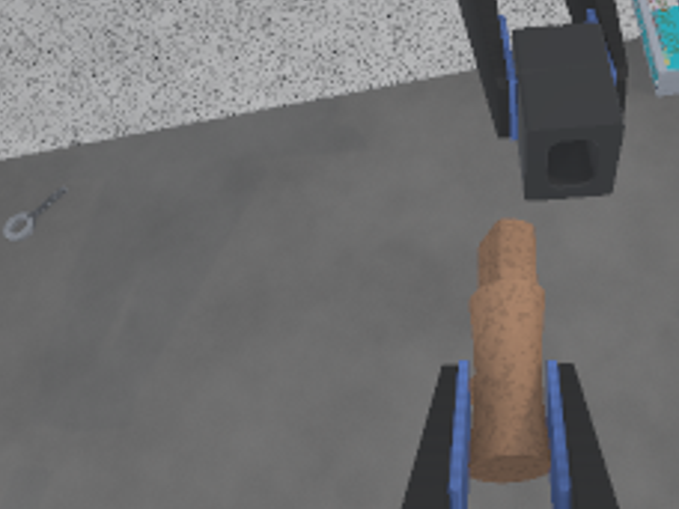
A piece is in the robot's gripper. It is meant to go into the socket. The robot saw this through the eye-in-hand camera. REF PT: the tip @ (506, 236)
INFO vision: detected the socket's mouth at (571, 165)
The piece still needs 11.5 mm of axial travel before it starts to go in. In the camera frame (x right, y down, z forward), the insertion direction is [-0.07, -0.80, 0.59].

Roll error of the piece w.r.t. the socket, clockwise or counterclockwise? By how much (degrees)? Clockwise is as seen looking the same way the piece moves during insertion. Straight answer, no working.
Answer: Clockwise, 23°
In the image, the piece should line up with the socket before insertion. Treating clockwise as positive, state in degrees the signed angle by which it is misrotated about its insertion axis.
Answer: +23°
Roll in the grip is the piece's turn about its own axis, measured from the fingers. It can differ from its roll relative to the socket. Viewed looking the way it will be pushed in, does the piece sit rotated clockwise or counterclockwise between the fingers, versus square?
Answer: clockwise
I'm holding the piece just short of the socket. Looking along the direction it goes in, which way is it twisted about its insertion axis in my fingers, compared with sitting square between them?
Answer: Clockwise
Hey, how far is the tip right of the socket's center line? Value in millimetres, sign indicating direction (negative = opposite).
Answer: -12.5
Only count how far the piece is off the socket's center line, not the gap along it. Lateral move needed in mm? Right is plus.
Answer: 12.5 mm
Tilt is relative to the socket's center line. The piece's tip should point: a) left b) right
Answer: a
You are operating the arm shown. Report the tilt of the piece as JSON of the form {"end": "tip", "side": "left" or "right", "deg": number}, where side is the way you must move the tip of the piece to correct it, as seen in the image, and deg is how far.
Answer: {"end": "tip", "side": "left", "deg": 5}
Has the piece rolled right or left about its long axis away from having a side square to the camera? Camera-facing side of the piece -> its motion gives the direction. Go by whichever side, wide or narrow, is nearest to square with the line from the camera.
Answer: Right
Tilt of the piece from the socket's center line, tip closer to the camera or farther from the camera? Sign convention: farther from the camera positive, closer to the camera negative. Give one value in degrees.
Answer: 1
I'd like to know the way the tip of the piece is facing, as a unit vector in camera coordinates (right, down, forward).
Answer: [0.01, -0.80, 0.60]
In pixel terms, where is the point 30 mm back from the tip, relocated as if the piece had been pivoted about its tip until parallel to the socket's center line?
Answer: (526, 420)
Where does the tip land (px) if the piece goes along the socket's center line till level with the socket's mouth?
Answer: (499, 178)
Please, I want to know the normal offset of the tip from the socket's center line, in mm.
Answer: 12.6 mm
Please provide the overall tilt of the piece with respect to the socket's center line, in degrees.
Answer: 5°
